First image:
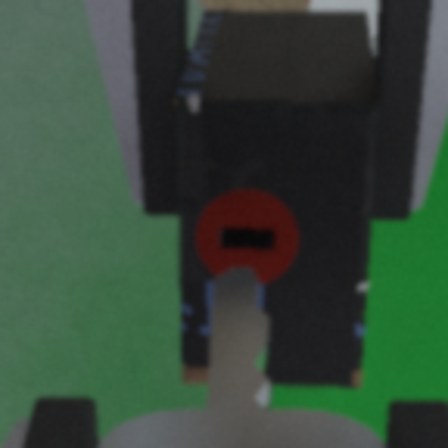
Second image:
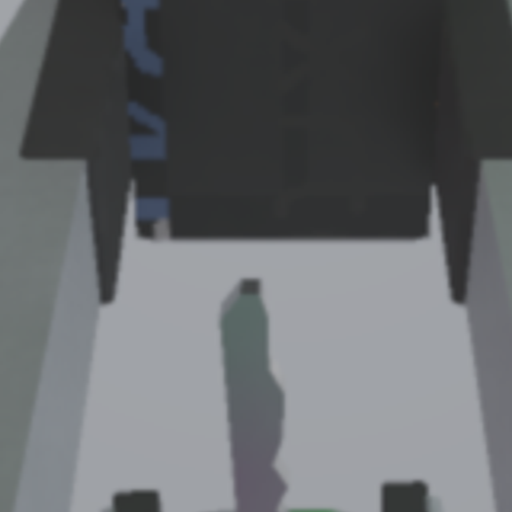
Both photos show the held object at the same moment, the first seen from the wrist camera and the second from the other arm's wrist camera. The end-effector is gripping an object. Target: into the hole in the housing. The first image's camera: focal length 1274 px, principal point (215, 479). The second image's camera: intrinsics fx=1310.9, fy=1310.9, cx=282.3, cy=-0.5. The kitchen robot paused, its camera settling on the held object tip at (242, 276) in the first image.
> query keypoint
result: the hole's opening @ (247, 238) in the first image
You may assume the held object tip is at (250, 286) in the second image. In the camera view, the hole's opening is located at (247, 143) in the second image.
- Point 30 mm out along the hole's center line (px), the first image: (233, 354)
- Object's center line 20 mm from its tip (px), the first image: (242, 366)
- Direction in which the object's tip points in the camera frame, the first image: [0.02, -0.56, 0.83]
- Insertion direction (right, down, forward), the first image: [0.07, -0.54, 0.84]
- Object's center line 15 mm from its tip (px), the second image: (259, 407)
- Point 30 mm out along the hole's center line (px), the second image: (250, 401)
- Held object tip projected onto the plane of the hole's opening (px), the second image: (249, 152)
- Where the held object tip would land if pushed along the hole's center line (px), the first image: (248, 226)
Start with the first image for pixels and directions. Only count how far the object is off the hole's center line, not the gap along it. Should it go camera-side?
No.
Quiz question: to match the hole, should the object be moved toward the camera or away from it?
Away from it
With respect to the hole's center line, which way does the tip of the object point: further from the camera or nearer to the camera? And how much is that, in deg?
1° nearer
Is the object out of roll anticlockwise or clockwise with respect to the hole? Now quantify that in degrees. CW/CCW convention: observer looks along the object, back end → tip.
0°
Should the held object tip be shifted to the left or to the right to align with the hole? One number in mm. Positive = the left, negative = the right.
0.0
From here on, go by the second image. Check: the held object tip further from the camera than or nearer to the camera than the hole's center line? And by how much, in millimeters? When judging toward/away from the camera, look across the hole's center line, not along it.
1.6 mm nearer
